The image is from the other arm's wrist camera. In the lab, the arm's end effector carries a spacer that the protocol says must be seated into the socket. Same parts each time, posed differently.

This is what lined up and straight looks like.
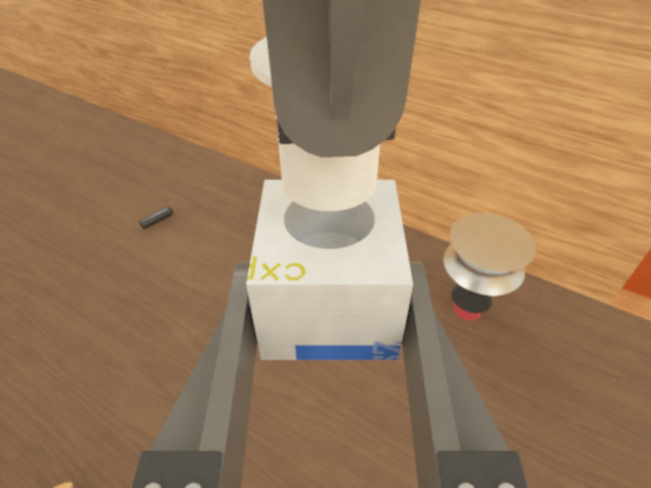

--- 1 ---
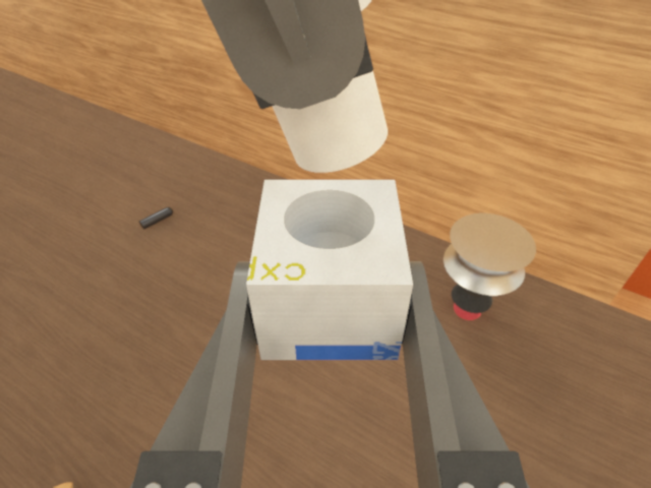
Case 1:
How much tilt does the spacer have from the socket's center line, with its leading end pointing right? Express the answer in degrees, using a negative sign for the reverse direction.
17.5
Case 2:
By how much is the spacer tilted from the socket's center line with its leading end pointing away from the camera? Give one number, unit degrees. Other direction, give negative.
0.0
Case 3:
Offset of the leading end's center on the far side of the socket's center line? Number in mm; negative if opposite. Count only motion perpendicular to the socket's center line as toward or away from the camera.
4.1
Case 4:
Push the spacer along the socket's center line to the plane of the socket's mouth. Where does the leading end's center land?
(338, 207)
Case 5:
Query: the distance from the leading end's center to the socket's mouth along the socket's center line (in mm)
21.1 mm
